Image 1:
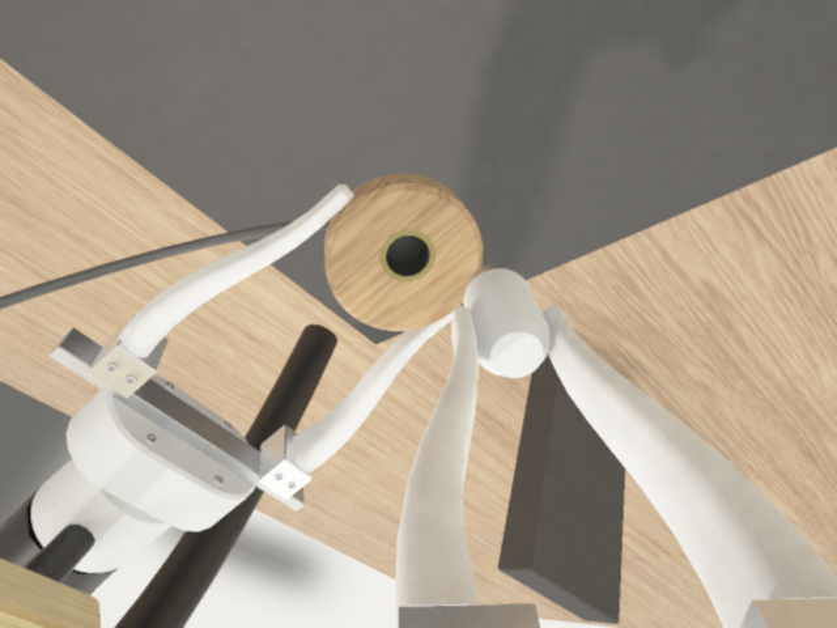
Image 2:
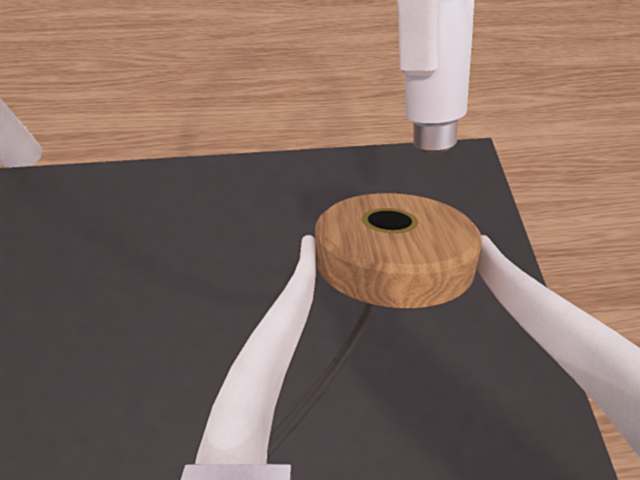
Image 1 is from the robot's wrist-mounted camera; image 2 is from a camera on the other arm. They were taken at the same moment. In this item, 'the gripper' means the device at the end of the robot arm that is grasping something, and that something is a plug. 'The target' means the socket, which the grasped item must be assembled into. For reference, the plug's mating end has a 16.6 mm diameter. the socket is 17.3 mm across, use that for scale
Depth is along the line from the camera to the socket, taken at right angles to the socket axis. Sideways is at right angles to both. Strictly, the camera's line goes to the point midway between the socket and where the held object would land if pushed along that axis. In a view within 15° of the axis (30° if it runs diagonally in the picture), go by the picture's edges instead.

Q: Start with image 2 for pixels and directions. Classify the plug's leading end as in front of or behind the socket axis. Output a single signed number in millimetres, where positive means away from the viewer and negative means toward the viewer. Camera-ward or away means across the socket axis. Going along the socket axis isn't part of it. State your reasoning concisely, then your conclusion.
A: Image 2: leading end at (434, 147), socket at (389, 219)
Image 1: leading end at (491, 283), socket at (408, 256)
Let g be the gap along the axis, d the offset away from image 2's camera, and s the offset to the right in image 2
s ≈ 13.9 mm
In image 2 it looks 30.2 mm out along the axis: 0.9 g + 0.44 d - 0.02 s = 30.2
In image 1 it looks 24.6 mm across the axis (right is positive): 0.99 d + 0.11 s = 24.6
Solving: g = 22.5 mm, d = 23.3 mm
Final answer: 23.3

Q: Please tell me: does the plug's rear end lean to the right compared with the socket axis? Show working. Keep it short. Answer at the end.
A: Leading end at (434, 147)
20 mm back along its center line: (436, 96)
If it were straight, that would be at (442, 95)
The difference has a component of 6.2 px to the left
At about 2.76 px/mm, that's 6.2 / 2.76 = 2.2 mm
Its rear end leans asin(2.2 / 20) = 6° that way, so its leading end points to the right
Final answer: no

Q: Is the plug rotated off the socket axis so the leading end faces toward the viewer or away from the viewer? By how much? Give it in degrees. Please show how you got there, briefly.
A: Leading end at (434, 147)
20 mm back along its center line: (436, 96)
If it were straight, that would be at (442, 95)
The difference has a component of 1.1 px toward the viewer
At about 0.48 px/mm, that's 1.1 / 0.48 = 2.3 mm
Its rear end leans asin(2.3 / 20) = 7° that way, so its leading end points away from the viewer
Final answer: away, 7 deg

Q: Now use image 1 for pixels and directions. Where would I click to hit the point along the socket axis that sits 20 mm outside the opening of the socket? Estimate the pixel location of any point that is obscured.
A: (416, 278)

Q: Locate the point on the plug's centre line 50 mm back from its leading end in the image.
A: (516, 354)

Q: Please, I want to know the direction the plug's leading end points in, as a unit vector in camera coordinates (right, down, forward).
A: [-0.02, -0.46, 0.89]

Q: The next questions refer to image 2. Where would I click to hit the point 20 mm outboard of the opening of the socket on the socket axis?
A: (394, 170)

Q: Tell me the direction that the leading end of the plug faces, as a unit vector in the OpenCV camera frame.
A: [0.13, 0.81, 0.57]

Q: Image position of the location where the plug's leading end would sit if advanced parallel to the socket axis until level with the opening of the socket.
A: (427, 199)

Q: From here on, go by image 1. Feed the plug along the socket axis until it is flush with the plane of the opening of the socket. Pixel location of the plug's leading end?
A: (475, 258)
